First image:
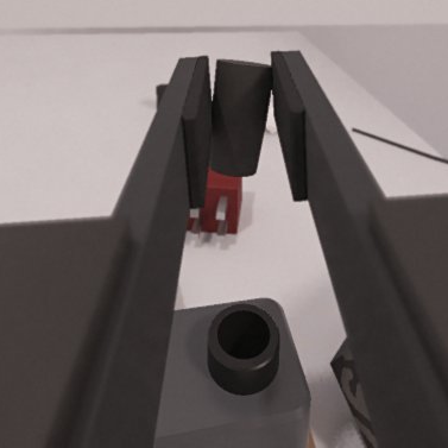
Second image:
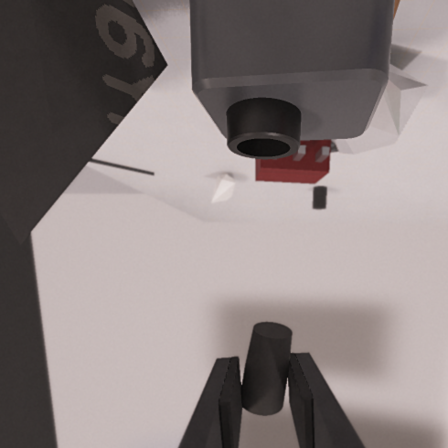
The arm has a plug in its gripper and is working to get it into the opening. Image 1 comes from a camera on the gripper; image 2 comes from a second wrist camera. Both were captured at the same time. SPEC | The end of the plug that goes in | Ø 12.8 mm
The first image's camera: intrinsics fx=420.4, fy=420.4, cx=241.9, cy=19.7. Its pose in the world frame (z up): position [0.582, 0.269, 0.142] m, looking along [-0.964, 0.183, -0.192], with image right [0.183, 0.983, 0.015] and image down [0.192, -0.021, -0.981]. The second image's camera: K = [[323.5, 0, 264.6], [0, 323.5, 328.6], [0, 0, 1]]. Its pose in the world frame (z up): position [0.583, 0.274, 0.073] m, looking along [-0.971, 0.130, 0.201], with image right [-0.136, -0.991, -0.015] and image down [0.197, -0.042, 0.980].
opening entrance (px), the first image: (243, 333)
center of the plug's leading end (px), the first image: (232, 168)
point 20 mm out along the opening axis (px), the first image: (244, 263)
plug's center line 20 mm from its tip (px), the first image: (243, 80)
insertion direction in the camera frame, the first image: [-0.02, 0.98, 0.19]
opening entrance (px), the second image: (263, 148)
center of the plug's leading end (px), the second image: (272, 329)
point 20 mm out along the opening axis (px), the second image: (262, 232)
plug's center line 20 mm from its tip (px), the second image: (263, 390)
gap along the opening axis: 45.7 mm
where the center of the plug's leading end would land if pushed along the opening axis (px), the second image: (276, 147)
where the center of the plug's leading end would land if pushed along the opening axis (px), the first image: (230, 337)

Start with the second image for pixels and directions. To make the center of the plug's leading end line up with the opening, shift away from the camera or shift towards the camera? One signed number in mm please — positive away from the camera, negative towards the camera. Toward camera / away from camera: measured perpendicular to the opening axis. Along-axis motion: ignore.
1.0

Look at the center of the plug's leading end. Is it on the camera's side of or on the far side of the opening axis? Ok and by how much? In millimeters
camera's side, 1.0 mm

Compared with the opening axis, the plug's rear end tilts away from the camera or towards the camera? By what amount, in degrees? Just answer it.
away, 13 degrees

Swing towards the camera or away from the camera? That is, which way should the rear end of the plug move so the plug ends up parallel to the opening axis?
towards

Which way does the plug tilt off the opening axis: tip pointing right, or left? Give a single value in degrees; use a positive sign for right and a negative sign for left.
7

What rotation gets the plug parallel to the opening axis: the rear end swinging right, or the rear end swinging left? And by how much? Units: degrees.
right, 7 degrees

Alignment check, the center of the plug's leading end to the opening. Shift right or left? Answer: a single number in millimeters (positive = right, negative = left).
-3.2

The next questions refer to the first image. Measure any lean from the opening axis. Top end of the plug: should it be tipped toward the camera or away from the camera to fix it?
toward
